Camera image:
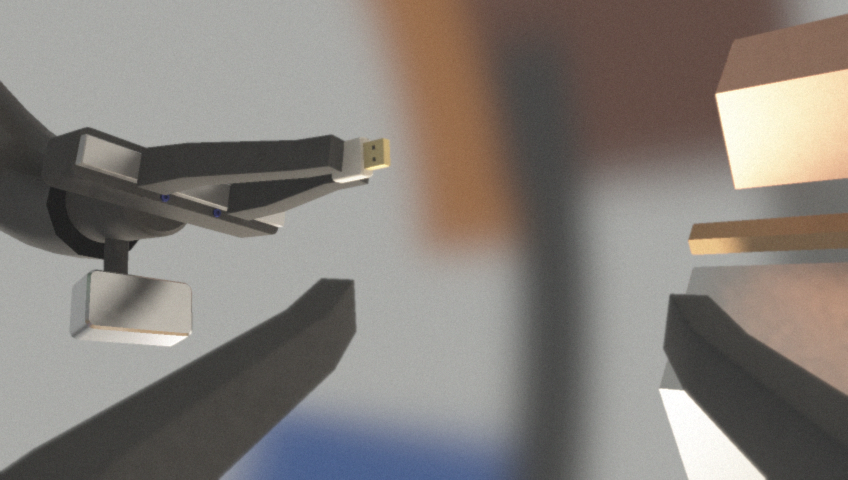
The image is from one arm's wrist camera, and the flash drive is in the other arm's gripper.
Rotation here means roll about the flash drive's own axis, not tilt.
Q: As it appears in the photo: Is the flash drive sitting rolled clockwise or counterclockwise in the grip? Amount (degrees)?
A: 9° counterclockwise

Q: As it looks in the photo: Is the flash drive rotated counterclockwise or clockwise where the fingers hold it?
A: Counterclockwise

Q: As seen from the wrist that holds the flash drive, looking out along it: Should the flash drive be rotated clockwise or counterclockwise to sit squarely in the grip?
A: Counterclockwise

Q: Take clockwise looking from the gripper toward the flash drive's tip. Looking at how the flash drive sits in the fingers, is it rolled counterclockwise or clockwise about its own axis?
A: Clockwise
